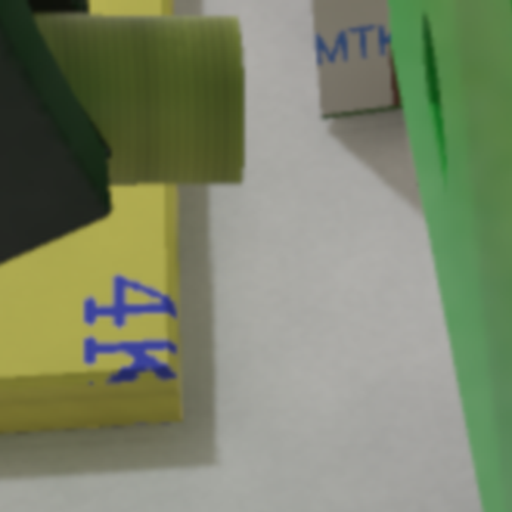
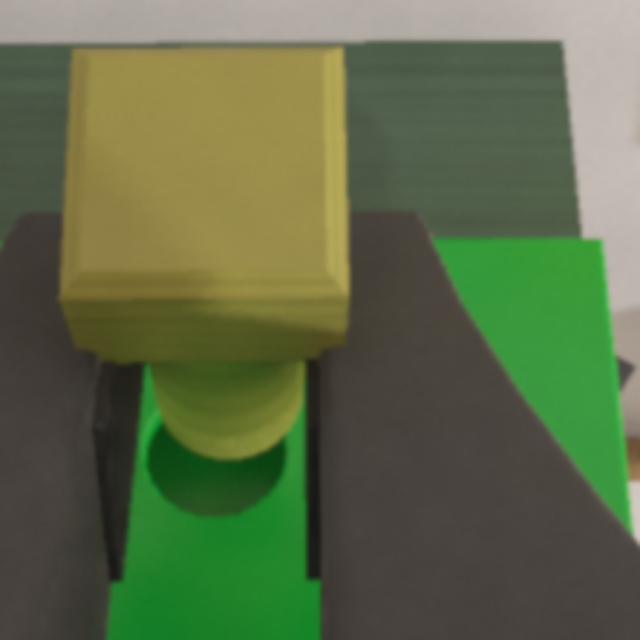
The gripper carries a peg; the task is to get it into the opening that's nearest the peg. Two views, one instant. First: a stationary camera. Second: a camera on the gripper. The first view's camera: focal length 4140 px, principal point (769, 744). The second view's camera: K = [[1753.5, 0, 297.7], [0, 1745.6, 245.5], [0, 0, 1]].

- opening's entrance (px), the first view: (434, 104)
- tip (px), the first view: (237, 102)
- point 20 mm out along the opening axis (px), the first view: (71, 141)
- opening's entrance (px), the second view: (215, 448)
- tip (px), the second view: (229, 387)
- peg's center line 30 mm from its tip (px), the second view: (208, 187)
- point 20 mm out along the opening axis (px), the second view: (198, 314)
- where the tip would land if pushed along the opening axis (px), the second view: (235, 453)
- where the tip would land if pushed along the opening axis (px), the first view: (431, 83)
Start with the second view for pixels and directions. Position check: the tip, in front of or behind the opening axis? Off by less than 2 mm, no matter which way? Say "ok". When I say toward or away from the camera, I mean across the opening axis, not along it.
ok
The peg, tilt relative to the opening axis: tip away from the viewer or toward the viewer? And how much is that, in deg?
away, 7°
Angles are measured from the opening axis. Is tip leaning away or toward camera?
away
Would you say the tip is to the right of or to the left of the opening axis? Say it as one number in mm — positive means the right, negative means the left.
+1.4
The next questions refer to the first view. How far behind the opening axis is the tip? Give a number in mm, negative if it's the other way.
+0.9
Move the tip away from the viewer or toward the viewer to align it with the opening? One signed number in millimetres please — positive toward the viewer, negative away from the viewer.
+0.9
